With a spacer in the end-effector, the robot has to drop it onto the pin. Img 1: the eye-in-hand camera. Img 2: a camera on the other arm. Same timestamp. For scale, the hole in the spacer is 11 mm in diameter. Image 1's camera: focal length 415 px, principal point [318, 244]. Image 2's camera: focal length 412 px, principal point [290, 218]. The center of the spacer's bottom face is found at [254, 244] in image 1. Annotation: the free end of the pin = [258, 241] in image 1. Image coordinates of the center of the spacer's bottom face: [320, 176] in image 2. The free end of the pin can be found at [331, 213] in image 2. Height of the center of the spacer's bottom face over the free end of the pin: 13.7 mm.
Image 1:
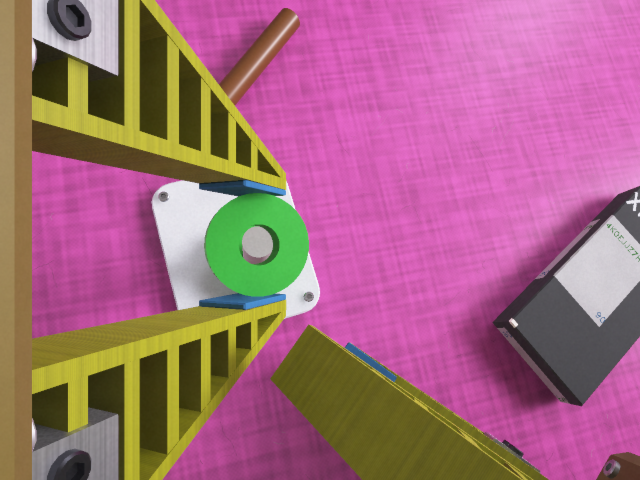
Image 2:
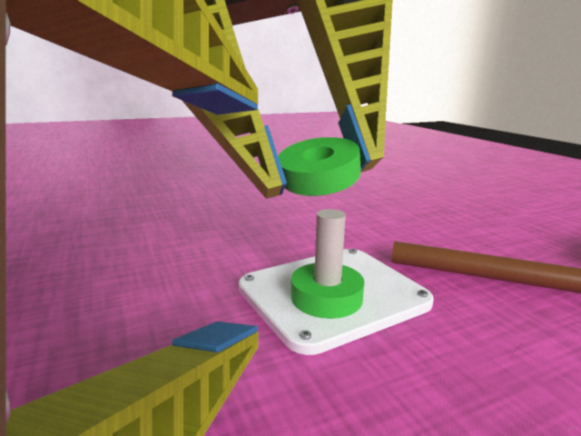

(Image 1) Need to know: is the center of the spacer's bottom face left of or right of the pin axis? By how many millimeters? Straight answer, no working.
Left, 1 mm
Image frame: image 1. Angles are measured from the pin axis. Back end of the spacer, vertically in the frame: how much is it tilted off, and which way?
12°, down
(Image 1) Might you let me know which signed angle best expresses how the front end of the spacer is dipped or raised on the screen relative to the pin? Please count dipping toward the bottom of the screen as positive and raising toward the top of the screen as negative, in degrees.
-12°
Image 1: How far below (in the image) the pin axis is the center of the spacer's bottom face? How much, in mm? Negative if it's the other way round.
4
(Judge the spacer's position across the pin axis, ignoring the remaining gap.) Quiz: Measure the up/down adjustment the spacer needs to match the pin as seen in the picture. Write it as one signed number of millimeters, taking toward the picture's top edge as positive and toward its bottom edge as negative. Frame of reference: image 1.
+4 mm
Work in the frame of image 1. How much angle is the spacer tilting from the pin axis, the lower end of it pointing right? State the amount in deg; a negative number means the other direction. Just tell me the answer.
-9
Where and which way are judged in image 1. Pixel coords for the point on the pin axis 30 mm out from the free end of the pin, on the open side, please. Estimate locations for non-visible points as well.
[260, 215]
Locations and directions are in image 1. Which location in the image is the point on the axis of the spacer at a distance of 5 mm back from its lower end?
[257, 244]
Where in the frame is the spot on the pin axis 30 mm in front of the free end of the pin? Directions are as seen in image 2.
[335, 129]
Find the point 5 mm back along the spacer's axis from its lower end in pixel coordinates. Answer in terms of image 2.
[318, 163]
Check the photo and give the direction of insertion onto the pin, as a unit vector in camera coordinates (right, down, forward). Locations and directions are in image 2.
[-0.01, 0.94, 0.35]
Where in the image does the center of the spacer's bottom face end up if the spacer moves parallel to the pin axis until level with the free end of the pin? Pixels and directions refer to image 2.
[319, 213]
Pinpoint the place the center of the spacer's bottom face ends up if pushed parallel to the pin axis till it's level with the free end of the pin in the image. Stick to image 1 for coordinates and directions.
[253, 254]
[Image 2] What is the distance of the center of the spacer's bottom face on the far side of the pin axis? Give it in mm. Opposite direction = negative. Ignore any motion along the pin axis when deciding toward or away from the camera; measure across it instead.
0
